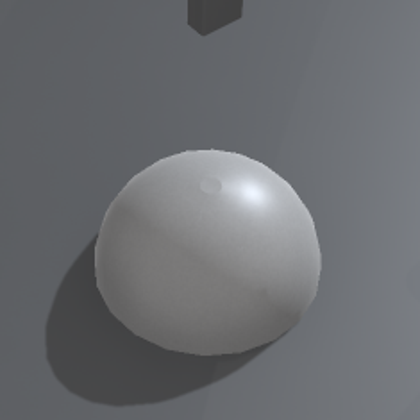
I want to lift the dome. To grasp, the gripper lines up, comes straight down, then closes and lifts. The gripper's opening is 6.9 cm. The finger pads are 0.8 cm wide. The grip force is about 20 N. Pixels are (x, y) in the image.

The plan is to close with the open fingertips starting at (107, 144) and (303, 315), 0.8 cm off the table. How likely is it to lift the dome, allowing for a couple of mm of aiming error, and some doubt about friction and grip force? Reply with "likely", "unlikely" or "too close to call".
likely
